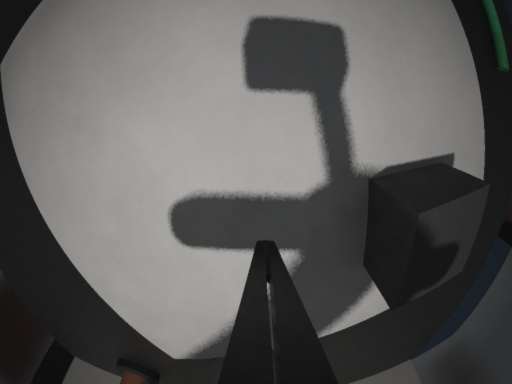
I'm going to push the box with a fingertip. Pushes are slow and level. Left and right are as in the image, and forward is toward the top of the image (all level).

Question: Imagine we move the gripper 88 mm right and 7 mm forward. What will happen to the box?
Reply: It slides along with almost no turn.

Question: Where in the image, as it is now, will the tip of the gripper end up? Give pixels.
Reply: [393, 225]

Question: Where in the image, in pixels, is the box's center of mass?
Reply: [425, 231]

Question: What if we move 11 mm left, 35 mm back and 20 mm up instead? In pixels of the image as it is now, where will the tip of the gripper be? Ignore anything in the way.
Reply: [247, 307]
